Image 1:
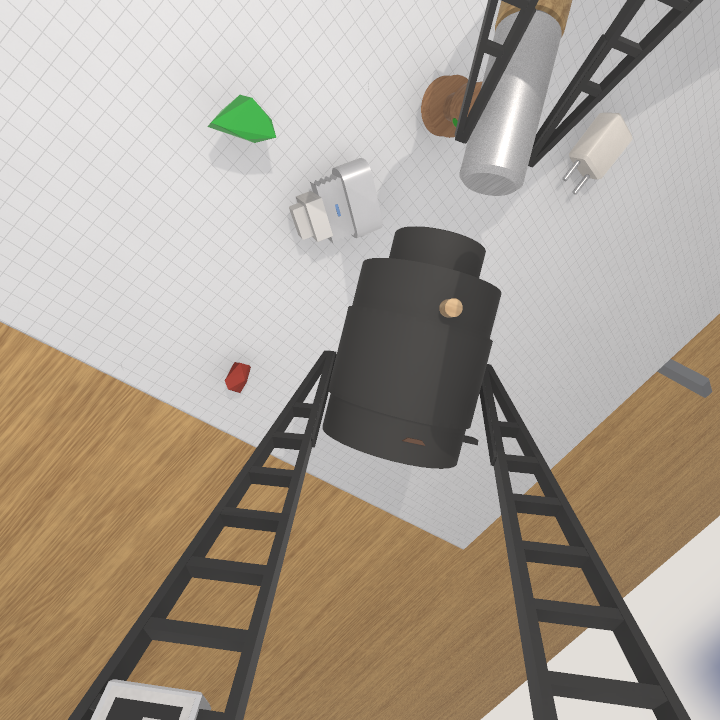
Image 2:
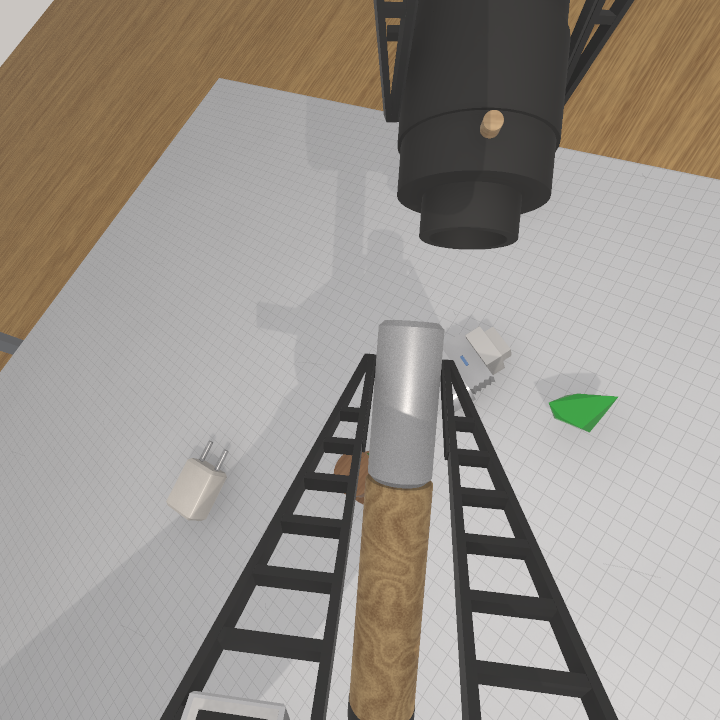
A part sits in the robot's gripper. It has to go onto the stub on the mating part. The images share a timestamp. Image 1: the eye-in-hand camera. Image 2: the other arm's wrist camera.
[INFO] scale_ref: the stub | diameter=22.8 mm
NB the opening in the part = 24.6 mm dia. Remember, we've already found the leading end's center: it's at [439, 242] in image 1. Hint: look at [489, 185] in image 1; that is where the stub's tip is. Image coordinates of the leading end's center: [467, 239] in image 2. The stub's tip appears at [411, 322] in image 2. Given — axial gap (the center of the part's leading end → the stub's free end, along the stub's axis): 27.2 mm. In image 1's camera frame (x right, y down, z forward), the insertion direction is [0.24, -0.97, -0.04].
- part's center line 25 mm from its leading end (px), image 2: [474, 160]
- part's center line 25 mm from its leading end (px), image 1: [421, 314]
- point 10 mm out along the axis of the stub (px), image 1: [482, 212]
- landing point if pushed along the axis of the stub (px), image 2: [459, 324]
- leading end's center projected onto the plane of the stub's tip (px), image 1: [459, 162]
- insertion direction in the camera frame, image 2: [-0.07, 1.00, 0.06]
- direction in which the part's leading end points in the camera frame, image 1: [0.24, -0.97, -0.04]
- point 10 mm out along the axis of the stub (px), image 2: [414, 293]

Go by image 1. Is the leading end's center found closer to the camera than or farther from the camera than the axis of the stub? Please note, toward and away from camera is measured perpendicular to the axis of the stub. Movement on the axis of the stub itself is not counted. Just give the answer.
closer

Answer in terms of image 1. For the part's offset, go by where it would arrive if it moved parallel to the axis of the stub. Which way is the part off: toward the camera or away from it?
Toward the camera, 13.1 mm.
